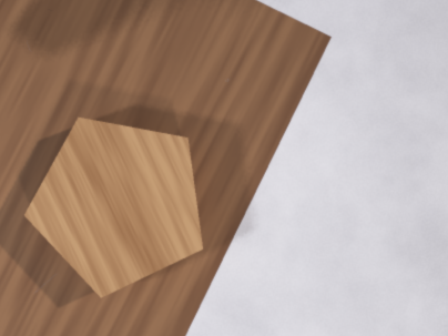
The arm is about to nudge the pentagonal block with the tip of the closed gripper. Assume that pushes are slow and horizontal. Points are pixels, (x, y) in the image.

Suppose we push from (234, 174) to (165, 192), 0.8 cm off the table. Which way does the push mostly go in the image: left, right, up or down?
left

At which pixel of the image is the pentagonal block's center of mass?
(119, 202)

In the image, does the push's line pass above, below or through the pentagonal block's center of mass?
Through it

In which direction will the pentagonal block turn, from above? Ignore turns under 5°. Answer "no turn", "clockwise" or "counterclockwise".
no turn
